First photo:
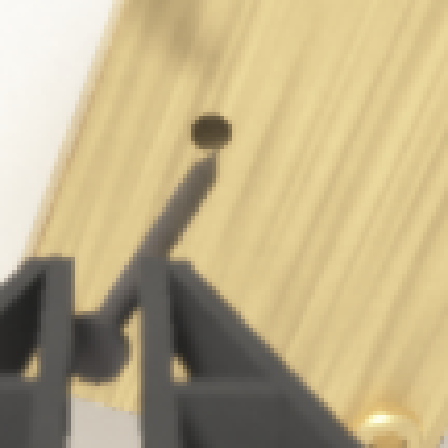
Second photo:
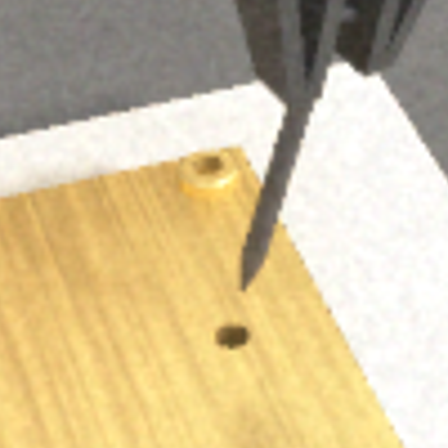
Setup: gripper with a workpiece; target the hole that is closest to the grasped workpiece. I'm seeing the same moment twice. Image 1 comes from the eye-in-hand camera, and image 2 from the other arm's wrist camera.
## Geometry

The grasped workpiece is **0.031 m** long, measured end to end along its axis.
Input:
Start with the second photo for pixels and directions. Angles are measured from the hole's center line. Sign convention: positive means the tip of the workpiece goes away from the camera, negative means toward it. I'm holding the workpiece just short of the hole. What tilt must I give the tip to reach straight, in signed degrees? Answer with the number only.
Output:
10
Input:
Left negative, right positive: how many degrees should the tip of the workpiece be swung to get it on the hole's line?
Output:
16°
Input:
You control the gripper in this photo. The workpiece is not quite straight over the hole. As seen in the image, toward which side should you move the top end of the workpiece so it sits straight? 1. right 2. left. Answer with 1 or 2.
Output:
2
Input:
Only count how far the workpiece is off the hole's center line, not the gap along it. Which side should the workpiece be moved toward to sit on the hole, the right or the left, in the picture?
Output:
left
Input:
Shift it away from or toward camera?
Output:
Away
